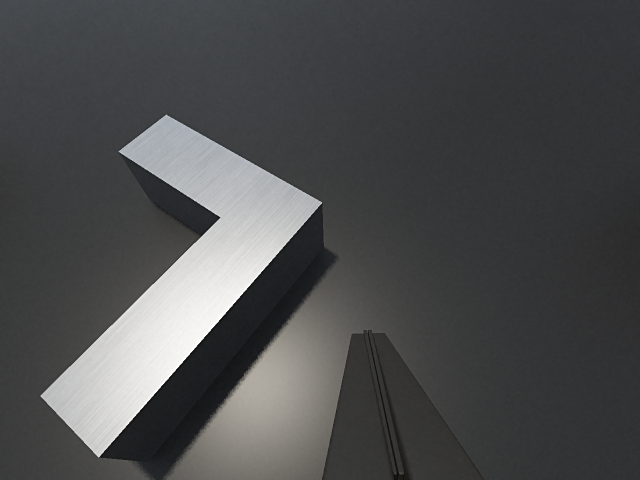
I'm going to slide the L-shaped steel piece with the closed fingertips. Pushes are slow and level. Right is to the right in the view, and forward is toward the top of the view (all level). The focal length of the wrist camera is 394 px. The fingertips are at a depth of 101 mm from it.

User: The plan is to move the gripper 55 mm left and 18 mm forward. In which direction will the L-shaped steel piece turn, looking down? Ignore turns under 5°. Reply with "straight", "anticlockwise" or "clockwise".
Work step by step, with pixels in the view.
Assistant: The push goes from (367, 358) to (169, 295).
In the view, it goes mostly left.
The center of mass is at (208, 257). Projected to the push's height, it's at (201, 245).
The push's line passes below the center of mass.
Pushing left, below the center of mass, turns it clockwise.
Answer: clockwise

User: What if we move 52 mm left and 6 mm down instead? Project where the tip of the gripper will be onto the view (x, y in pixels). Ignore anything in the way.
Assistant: (174, 366)
